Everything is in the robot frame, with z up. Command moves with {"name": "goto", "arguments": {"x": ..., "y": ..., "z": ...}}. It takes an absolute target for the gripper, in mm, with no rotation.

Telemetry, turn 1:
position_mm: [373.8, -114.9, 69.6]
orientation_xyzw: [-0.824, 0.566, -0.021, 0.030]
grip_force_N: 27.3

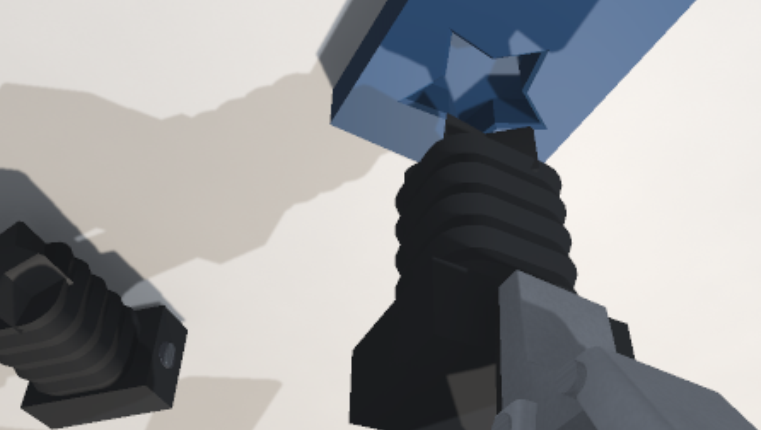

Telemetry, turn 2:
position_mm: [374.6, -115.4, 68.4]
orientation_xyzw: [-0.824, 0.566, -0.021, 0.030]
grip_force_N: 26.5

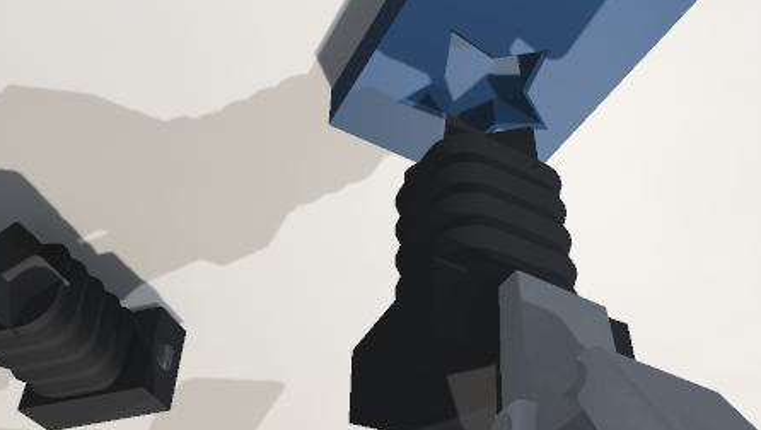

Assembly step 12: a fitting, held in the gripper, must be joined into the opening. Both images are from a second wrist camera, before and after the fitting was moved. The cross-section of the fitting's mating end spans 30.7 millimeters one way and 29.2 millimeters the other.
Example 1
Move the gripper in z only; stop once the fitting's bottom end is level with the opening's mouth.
{"name": "goto", "arguments": {"x": 374.6, "y": -115.4, "z": 49.0}}
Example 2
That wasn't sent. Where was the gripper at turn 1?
[373.8, -114.9, 69.6]
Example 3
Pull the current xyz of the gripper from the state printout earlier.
[374.6, -115.4, 68.4]
